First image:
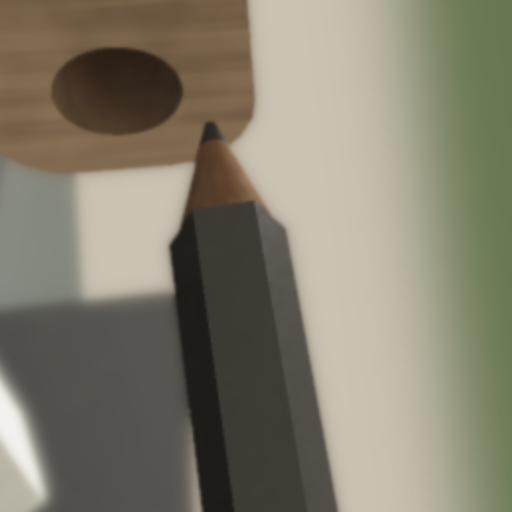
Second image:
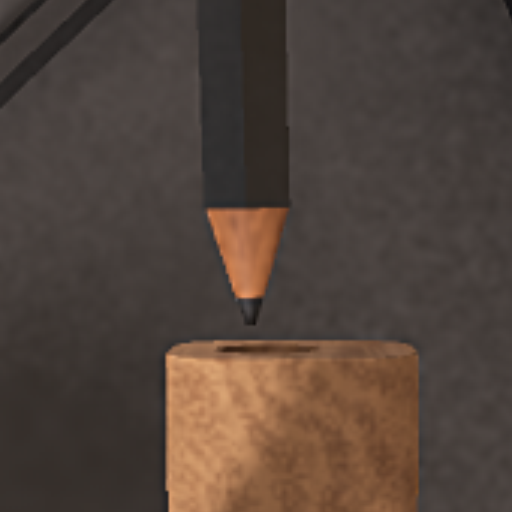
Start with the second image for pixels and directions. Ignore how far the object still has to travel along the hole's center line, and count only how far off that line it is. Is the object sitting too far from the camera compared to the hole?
No

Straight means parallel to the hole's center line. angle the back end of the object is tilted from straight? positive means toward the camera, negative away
+4°

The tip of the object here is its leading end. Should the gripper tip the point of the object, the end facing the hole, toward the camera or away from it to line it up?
Toward the camera

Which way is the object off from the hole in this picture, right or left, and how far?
Left, 1.6 mm

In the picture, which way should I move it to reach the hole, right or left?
right
